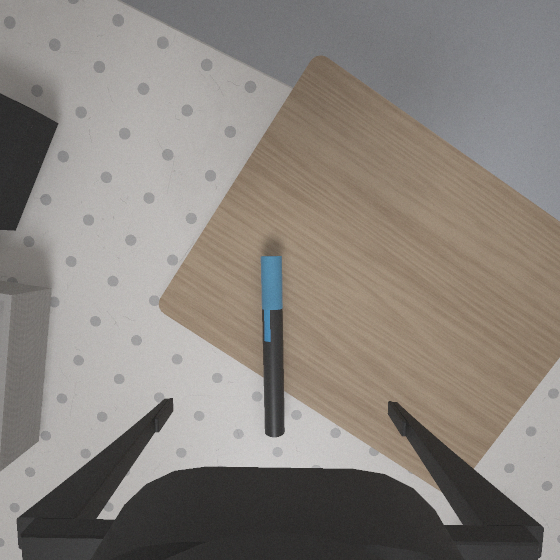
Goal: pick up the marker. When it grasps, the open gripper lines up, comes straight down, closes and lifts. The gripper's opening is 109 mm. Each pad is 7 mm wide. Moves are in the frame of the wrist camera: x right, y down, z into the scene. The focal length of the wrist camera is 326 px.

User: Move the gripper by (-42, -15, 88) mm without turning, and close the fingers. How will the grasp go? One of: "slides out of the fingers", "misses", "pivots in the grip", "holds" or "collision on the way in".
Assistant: holds

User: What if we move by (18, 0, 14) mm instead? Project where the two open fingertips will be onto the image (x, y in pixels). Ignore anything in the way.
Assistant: (213, 394) and (410, 397)

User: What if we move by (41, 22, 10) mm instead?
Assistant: (255, 436) and (456, 439)
